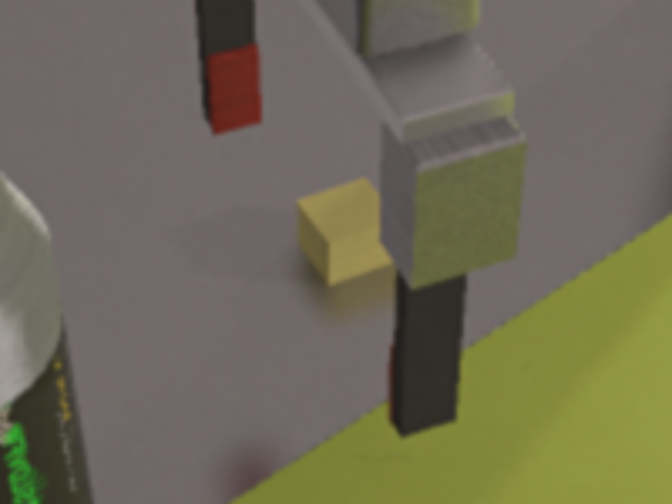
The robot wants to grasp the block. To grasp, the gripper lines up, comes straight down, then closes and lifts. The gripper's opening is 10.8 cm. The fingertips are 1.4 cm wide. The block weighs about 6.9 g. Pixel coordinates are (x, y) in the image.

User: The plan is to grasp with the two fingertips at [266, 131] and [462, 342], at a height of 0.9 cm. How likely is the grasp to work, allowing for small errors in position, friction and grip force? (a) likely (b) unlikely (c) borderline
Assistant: a
